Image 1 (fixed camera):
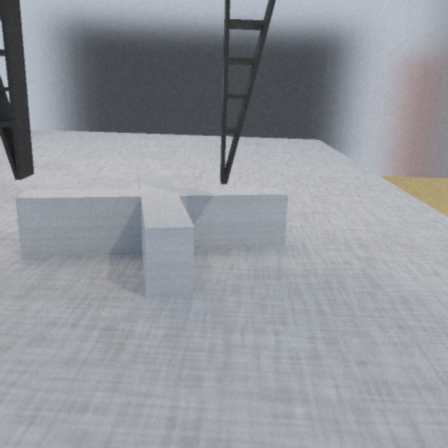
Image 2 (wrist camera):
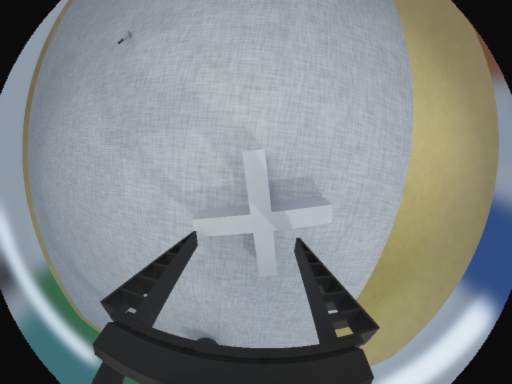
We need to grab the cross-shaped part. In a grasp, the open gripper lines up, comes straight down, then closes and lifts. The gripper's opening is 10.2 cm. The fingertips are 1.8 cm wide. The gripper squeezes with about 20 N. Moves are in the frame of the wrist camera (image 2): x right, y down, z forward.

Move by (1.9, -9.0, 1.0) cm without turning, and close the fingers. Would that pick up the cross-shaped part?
Yes

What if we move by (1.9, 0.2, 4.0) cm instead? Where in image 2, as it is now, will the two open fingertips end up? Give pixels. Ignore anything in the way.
(221, 232) and (302, 235)

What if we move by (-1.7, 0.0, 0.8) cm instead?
(185, 235) and (277, 242)
